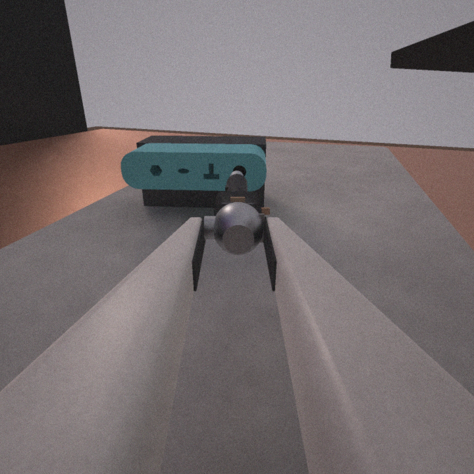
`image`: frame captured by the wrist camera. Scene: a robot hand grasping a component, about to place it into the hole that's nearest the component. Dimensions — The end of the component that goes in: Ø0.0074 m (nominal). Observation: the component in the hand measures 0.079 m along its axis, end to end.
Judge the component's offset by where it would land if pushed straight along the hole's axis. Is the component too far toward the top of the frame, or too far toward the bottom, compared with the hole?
Too far toward the top
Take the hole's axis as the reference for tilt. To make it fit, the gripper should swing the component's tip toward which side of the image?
Right
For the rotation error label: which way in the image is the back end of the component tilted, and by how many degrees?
Right, 4°
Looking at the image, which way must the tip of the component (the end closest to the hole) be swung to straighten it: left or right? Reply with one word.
right
